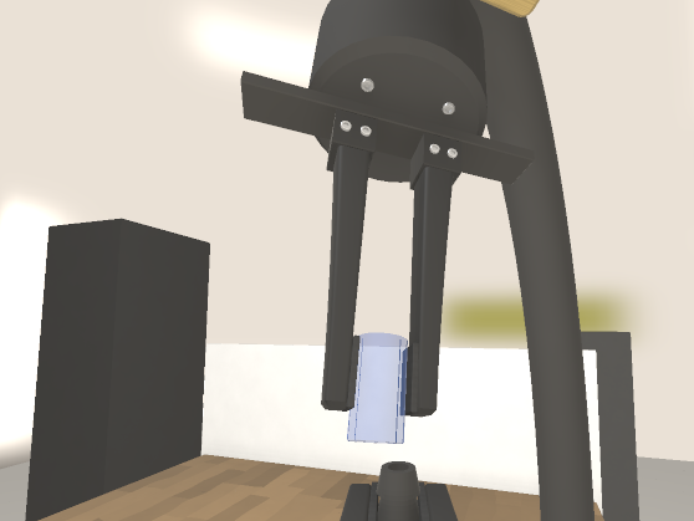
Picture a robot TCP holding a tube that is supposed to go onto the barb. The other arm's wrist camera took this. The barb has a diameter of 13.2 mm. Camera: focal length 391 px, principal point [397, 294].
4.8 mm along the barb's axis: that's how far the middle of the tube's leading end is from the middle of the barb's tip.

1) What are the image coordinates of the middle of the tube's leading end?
[375, 442]

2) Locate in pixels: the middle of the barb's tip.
[398, 466]

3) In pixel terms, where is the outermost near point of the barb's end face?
[398, 473]

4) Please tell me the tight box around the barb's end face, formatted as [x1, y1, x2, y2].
[381, 461, 415, 473]

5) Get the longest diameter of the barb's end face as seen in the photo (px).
34 px

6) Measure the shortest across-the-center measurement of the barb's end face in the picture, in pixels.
12 px

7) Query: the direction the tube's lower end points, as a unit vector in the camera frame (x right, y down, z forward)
[-0.05, 0.92, -0.38]

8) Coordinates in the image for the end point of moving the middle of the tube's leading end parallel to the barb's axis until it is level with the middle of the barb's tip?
[375, 457]

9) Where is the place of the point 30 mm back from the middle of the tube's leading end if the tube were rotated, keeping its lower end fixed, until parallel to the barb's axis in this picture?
[376, 348]

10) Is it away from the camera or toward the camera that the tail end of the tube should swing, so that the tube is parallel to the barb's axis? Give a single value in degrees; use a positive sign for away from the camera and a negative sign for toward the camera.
-17.3

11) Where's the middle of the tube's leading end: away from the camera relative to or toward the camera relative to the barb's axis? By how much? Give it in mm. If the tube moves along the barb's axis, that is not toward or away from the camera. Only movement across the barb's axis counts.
away, 8.2 mm

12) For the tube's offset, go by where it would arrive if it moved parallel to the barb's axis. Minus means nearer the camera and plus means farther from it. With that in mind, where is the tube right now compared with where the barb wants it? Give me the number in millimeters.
+8.2 mm

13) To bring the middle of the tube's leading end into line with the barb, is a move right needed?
yes

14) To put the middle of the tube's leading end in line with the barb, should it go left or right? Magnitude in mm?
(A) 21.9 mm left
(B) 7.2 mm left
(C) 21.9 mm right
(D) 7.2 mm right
D

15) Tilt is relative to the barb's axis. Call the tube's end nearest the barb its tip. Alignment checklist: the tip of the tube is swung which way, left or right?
left

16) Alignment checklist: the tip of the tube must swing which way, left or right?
right

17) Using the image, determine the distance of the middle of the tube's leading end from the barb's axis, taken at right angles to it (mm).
10.9 mm
